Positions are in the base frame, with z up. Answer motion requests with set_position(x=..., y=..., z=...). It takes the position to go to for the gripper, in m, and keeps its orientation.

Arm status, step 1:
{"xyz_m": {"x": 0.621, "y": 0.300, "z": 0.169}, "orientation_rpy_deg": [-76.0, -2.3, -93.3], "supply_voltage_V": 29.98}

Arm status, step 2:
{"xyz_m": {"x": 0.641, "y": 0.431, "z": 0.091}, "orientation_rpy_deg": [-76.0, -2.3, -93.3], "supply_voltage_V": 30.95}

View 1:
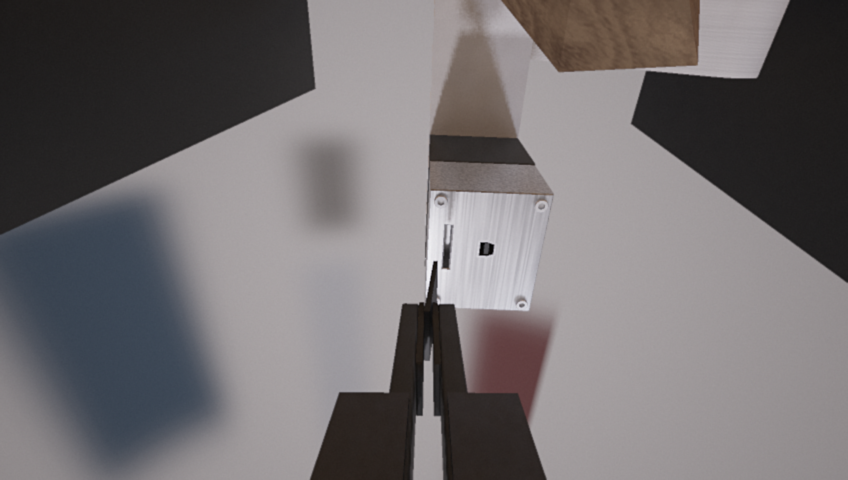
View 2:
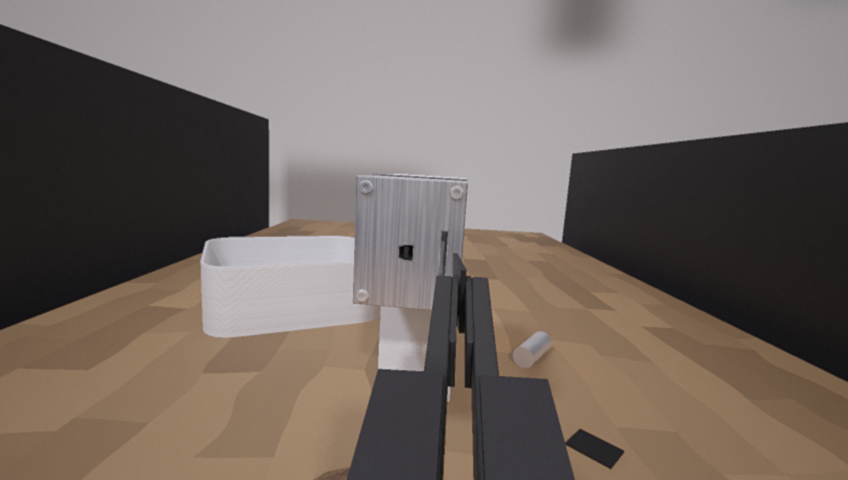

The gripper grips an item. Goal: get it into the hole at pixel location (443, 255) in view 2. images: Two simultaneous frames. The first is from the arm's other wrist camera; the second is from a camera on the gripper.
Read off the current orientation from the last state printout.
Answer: [-76.0, -2.3, -93.3]
